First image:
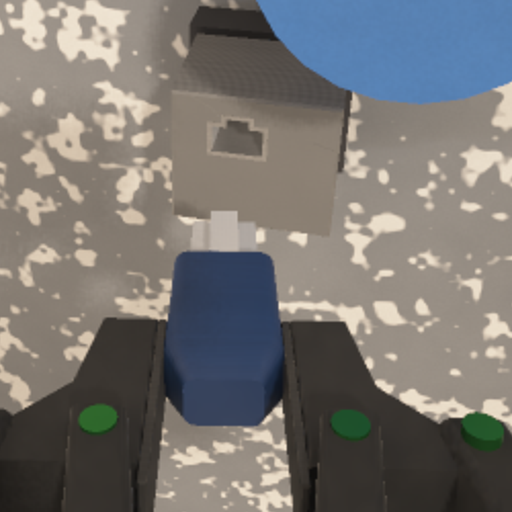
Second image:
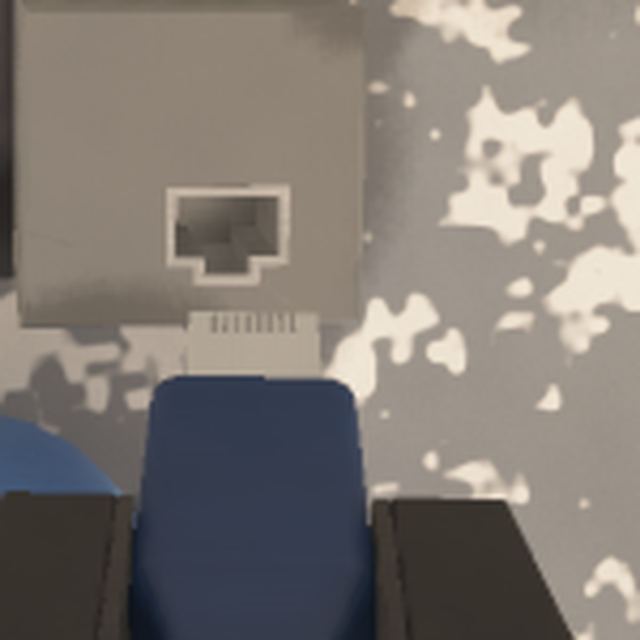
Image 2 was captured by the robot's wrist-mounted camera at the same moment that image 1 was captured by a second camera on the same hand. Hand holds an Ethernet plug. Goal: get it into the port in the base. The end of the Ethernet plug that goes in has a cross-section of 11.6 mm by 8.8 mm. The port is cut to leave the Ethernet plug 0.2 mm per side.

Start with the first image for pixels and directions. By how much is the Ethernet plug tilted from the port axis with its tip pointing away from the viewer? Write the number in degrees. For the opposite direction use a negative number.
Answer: 14
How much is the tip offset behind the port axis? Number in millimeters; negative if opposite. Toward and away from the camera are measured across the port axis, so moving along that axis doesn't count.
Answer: -3.1
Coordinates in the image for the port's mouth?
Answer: [237, 141]
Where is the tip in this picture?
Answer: [224, 236]
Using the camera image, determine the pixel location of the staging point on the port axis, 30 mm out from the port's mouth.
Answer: [213, 224]
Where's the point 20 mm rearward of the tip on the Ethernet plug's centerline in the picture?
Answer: [223, 295]
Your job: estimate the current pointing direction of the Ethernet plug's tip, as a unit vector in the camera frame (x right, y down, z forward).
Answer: [0.04, -0.30, 0.95]
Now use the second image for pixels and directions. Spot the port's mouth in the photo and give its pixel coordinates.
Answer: [227, 226]
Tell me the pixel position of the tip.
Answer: [253, 343]
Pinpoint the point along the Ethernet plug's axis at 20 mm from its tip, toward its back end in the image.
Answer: [253, 469]
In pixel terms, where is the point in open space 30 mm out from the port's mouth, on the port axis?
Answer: [276, 298]
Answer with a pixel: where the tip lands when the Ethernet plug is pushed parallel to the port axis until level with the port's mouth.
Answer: [199, 248]
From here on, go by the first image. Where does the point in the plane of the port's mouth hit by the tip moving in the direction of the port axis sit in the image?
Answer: [251, 134]
